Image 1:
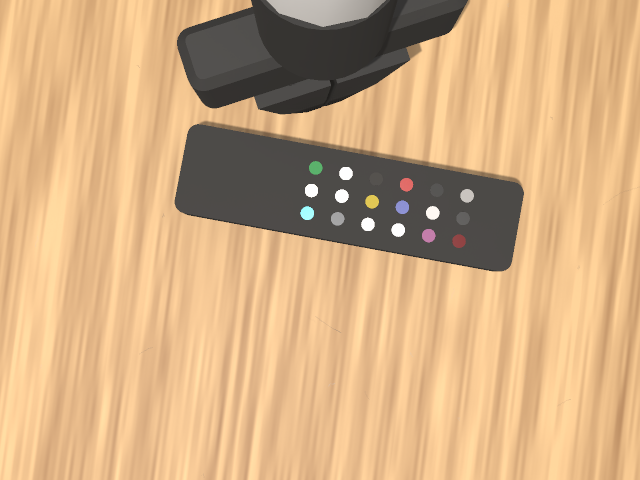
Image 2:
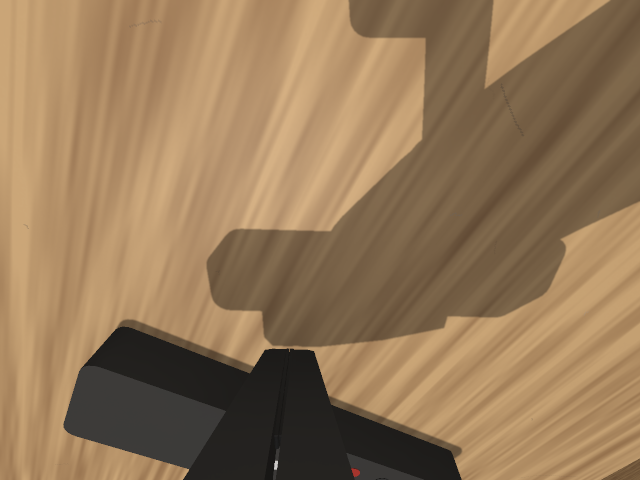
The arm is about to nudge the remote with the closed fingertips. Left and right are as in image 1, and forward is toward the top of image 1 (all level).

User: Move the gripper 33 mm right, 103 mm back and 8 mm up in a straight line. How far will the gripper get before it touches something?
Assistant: About 19 mm
